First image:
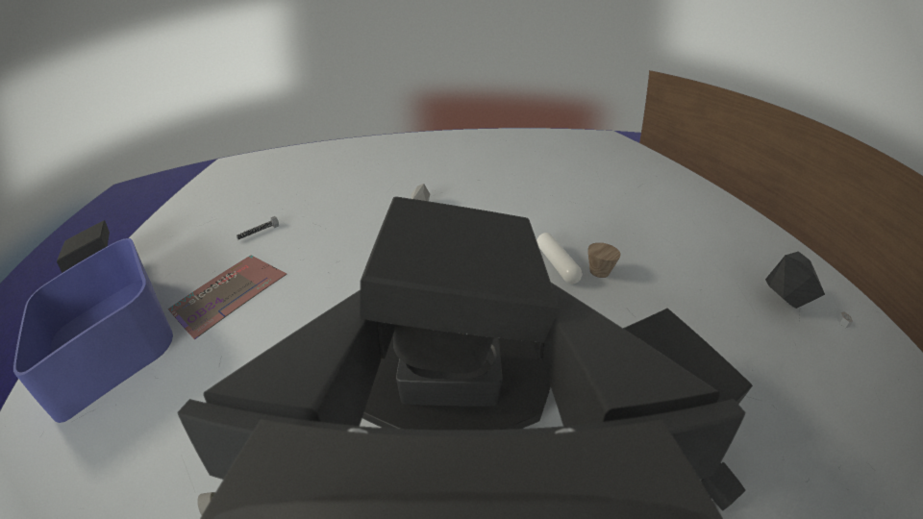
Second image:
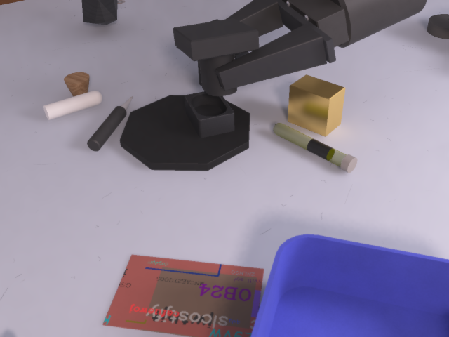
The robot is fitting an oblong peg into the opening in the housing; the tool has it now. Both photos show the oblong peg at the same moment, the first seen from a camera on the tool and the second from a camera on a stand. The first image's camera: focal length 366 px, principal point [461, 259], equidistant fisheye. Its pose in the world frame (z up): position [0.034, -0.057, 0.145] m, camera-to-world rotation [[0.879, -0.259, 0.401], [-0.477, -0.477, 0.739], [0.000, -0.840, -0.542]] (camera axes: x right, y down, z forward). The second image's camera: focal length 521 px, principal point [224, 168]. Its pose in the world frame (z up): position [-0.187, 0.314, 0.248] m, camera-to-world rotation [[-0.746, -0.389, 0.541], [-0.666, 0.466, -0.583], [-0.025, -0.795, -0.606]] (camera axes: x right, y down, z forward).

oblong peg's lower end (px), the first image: [440, 347]
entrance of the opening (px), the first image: [450, 354]
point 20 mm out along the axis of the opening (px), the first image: [449, 321]
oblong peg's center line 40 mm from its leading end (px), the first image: [457, 264]
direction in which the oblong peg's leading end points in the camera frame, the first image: [-0.18, 0.83, 0.54]
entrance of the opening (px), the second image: [208, 103]
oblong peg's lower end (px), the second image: [219, 88]
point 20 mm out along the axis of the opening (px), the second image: [207, 82]
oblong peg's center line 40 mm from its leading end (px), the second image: [214, 40]
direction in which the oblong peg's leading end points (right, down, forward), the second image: [0.08, 0.88, 0.46]
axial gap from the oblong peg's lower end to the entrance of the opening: 14.1 mm
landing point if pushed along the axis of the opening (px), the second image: [219, 103]
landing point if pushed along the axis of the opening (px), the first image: [442, 369]
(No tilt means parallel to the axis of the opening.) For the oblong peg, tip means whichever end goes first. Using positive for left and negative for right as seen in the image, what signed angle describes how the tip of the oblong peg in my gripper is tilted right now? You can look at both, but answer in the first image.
10.1°
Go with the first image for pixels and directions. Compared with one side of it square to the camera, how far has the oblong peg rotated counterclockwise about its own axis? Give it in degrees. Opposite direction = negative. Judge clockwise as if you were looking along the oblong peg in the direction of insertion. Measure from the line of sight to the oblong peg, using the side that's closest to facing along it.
6.0
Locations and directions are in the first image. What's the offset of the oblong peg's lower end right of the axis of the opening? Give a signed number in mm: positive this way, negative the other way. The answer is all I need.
-3.7
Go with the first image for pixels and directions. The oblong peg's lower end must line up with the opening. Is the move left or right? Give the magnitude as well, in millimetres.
right, 3.7 mm
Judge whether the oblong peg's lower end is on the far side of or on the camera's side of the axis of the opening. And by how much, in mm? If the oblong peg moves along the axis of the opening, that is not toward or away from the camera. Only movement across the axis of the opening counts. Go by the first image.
camera's side, 8.7 mm
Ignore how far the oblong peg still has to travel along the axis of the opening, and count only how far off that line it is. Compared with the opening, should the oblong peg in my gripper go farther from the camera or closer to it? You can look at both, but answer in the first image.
It should go farther from the camera.
